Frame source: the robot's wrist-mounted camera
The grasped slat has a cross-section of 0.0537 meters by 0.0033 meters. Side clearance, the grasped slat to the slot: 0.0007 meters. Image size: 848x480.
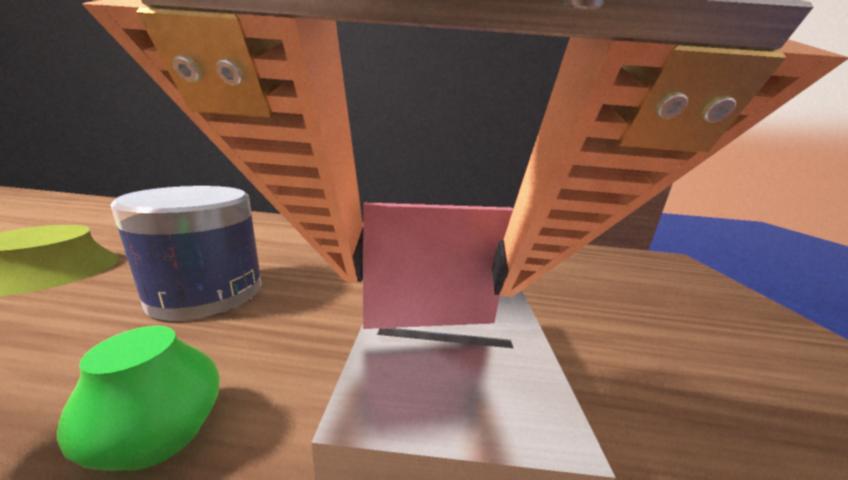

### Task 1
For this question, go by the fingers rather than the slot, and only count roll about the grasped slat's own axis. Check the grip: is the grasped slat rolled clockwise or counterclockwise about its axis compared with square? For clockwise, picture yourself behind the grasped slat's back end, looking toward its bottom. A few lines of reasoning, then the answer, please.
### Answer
Across its bottom, its midline runs from [363, 326] to [492, 321]
Square in the fingers, that would run from [365, 317] to [497, 330]
So it's rolled about 13° counterclockwise
=> Counterclockwise
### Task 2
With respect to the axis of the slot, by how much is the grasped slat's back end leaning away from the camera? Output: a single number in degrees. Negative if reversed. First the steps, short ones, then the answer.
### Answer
Bottom at [430, 324]
30 mm back along its center line: [437, 256]
If it were straight, that would be at [436, 256]
The difference has a component of 0.0 px closer to the camera
At about 1.07 px/mm, that's 0.0 / 1.07 = 0.0 mm
Its back end leans asin(0.0 / 30) = 0° that way
=> 0
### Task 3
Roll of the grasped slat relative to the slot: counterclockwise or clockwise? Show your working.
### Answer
Across its bottom, its midline runs from [363, 326] to [492, 321]
Matched to the slot, that would run from [365, 317] to [497, 330]
So it's rolled about 13° counterclockwise
=> Counterclockwise
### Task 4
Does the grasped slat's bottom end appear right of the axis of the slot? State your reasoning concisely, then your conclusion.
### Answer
Bottom at [430, 324], slot at [444, 337]
Gap along the axis ≈ 6.1 mm
Pushed straight in, it lands at [429, 336]
Its miss has a component of 14.6 px left
Scale that way ≈ 2.43 px/mm
Offset = 14.6 / 2.43 = 6.0 mm
=> No
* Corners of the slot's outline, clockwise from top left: [379, 327], [510, 340], [512, 347], [376, 334]
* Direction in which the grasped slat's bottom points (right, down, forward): [-0.08, 0.94, 0.35]
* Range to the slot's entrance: 12.6 cm
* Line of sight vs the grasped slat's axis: 54 degrees
